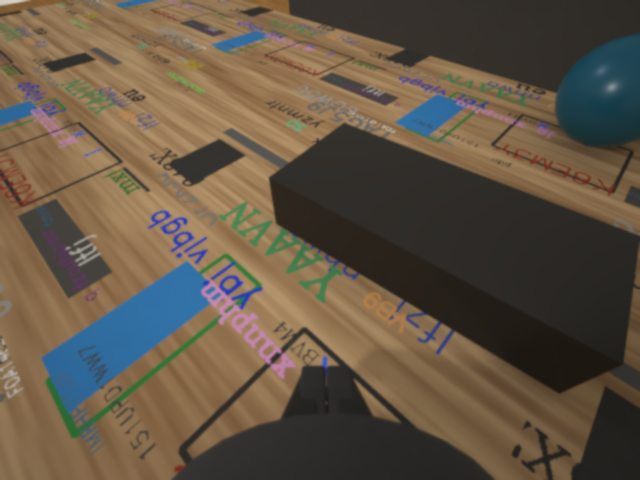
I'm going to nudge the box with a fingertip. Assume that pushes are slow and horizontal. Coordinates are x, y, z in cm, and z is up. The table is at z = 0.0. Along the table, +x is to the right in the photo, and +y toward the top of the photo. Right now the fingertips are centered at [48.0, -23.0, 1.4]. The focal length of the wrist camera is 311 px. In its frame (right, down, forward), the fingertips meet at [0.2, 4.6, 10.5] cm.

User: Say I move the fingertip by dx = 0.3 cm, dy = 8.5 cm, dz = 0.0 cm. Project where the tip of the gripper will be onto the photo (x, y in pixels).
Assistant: [330, 204]

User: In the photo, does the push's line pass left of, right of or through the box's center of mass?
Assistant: Left of it

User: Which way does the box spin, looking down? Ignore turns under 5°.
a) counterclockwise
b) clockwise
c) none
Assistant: b

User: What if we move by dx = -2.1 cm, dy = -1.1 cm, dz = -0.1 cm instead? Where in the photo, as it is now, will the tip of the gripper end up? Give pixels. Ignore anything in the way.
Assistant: [259, 414]

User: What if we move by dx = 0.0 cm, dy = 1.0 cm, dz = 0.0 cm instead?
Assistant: [325, 347]

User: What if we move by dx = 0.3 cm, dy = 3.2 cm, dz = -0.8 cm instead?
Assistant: [331, 302]

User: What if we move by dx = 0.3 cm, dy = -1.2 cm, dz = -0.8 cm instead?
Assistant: [334, 422]

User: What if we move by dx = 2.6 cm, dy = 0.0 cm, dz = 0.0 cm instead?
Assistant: [403, 376]

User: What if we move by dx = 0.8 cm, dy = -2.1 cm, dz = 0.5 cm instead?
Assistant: [357, 449]
